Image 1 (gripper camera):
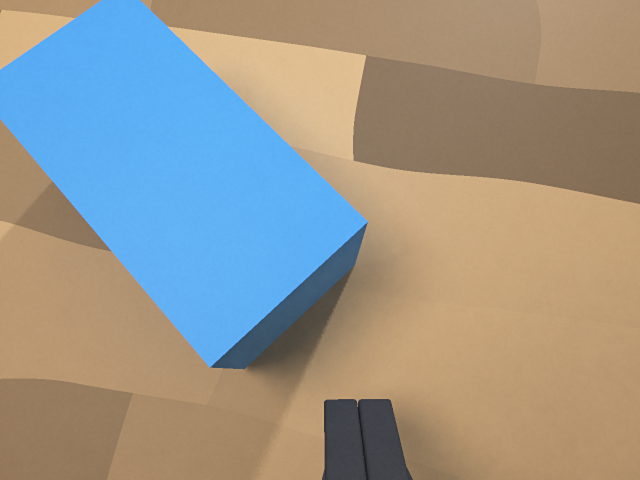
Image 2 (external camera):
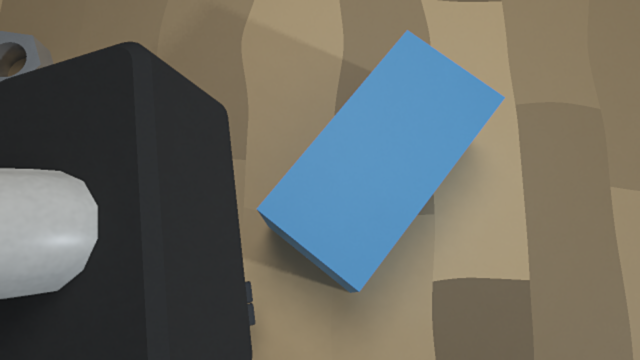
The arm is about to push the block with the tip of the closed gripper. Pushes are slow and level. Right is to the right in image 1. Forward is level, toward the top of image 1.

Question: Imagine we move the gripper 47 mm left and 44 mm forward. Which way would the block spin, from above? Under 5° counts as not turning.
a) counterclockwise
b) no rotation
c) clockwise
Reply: c

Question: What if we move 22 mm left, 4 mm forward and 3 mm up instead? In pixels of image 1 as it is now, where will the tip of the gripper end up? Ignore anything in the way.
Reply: (279, 395)

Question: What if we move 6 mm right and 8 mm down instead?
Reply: (375, 407)

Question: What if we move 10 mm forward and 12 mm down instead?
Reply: (353, 373)
